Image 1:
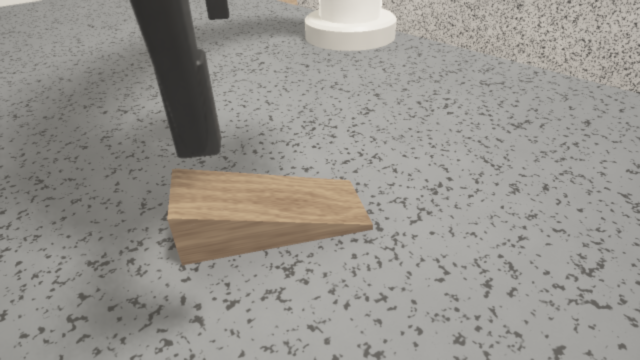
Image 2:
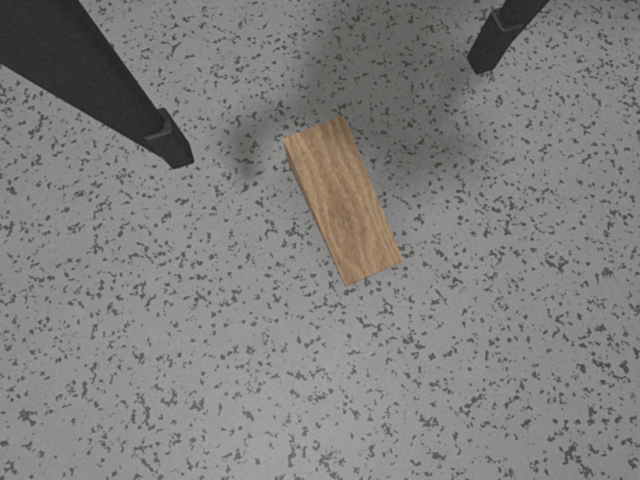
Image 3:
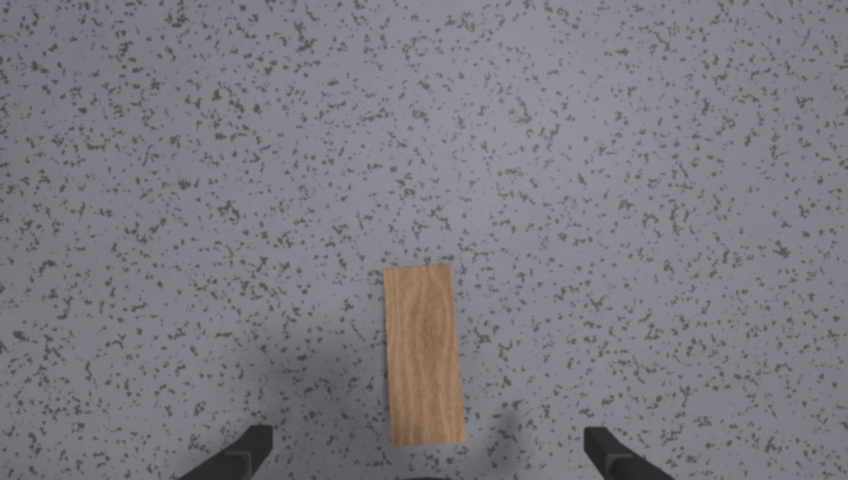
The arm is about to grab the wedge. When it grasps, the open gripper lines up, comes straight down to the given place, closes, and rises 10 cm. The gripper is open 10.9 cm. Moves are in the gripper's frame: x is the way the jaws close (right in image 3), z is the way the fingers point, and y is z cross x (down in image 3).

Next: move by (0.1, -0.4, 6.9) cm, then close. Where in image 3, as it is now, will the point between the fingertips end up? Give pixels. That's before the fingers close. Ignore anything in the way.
(429, 369)

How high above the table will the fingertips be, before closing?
0.8 cm

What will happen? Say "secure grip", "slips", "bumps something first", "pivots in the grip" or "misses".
secure grip

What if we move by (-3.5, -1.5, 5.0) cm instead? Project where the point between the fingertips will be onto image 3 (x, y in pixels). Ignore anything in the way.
(352, 357)

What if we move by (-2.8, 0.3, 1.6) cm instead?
(356, 425)

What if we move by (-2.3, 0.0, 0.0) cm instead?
(362, 438)

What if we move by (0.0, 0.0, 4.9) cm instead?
(427, 390)

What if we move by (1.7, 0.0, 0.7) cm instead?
(474, 430)

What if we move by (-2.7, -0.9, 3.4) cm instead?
(364, 382)

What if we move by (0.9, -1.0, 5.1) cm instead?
(446, 368)
